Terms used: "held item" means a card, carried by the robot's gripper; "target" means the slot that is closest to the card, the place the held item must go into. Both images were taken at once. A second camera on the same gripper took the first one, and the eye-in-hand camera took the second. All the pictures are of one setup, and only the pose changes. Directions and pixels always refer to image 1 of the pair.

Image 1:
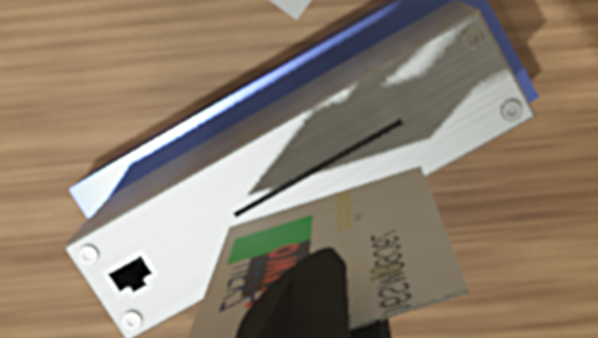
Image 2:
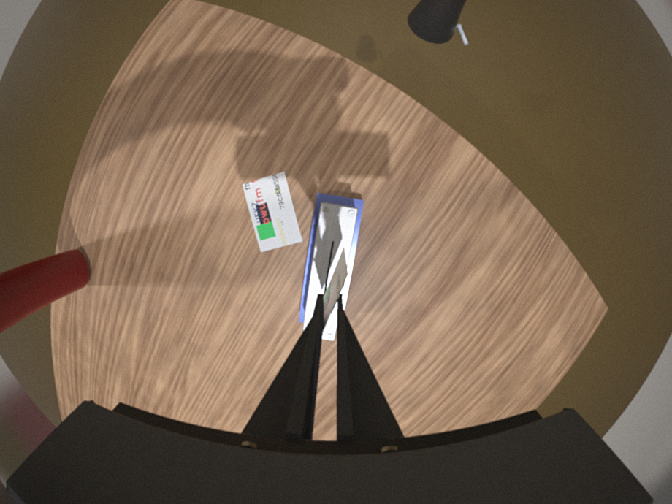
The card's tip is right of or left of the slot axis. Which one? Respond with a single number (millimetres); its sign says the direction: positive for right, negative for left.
+2.3
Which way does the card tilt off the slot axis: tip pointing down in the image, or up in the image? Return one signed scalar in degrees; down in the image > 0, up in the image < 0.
0.0
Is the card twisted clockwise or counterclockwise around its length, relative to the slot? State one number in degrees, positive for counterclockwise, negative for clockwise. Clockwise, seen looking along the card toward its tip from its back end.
-11.8
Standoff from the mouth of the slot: 15.6 mm

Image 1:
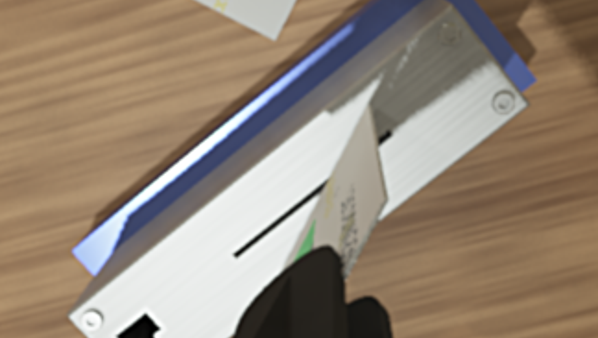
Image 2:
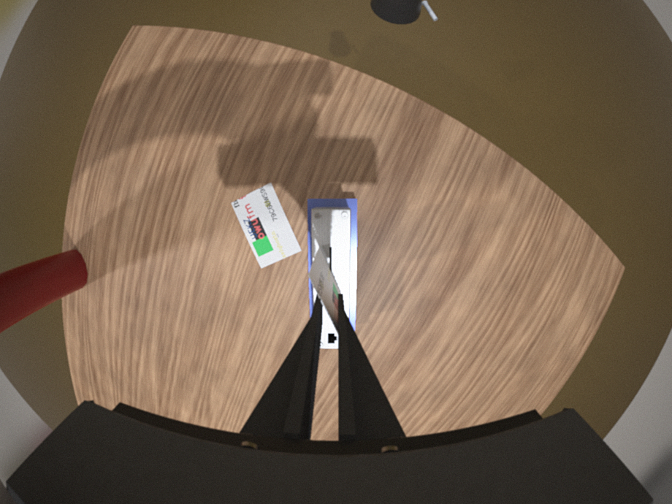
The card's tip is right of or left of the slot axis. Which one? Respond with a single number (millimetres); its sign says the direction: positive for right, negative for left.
+3.0
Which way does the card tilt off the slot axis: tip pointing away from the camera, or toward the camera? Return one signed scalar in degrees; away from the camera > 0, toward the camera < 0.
0.0
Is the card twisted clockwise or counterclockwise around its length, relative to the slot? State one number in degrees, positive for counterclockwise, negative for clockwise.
+24.0
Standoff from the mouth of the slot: 2.7 mm

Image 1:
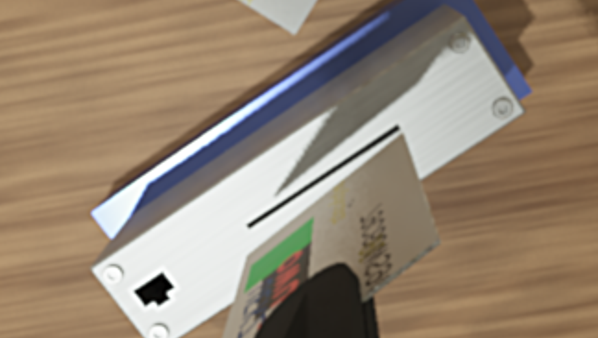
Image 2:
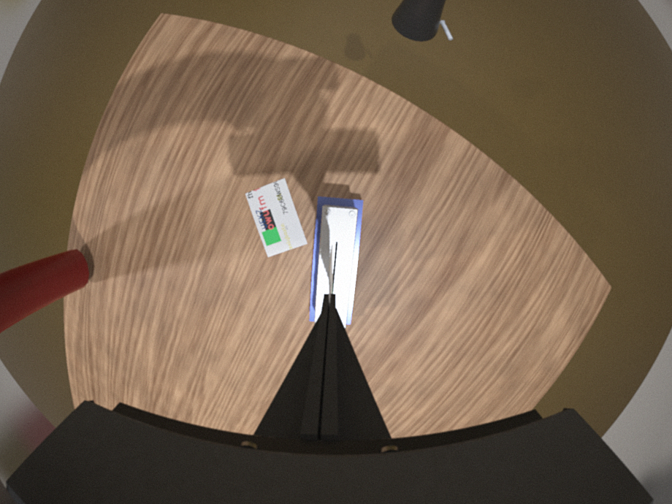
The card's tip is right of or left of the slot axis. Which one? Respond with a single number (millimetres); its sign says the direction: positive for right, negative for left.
+1.0
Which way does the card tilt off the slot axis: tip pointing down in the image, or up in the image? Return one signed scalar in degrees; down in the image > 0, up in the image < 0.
0.0
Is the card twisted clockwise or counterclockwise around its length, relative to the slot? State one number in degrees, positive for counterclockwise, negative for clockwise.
+4.9
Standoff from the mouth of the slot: 28.3 mm

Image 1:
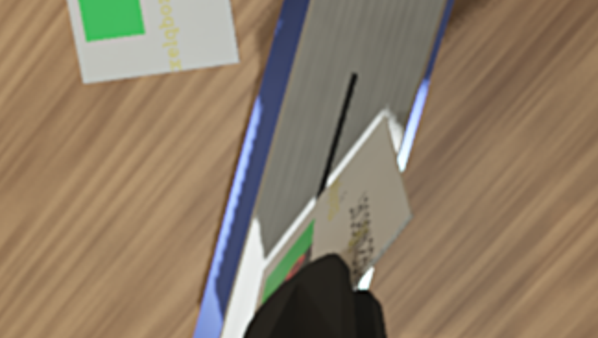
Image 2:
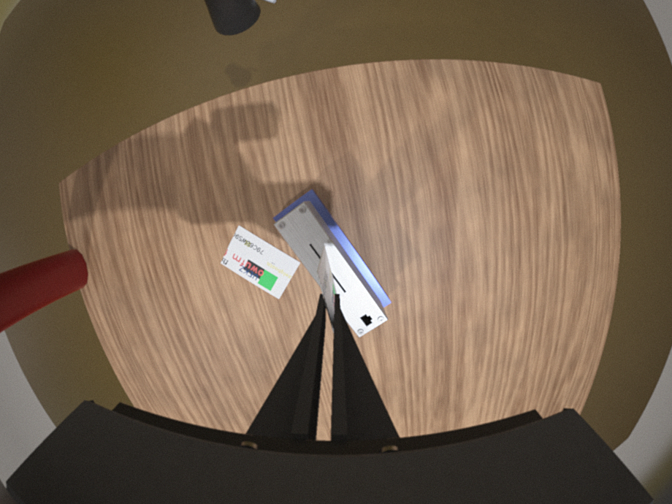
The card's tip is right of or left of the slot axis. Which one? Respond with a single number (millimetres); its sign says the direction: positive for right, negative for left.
-0.8
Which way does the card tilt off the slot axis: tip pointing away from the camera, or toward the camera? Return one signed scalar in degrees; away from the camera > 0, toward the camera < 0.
0.0
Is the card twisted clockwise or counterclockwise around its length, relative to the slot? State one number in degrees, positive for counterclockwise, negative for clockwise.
-21.4
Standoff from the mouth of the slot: 4.0 mm

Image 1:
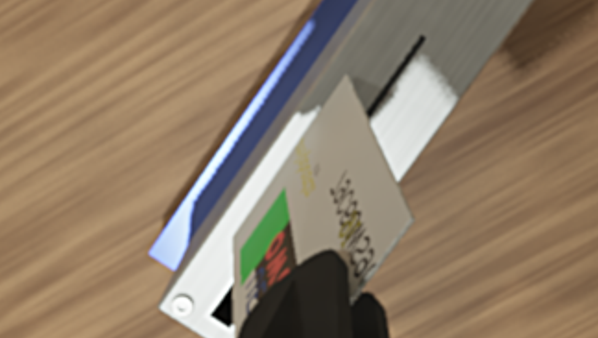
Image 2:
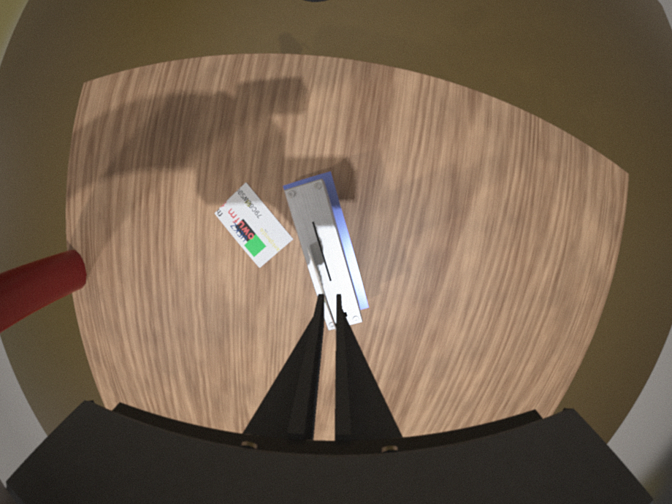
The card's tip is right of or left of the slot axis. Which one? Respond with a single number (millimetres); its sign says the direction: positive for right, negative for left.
-19.5
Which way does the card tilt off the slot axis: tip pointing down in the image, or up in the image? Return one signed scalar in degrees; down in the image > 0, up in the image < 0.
-7.5
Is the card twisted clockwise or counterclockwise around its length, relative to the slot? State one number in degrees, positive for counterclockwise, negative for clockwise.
+0.5
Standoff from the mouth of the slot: 1.2 mm
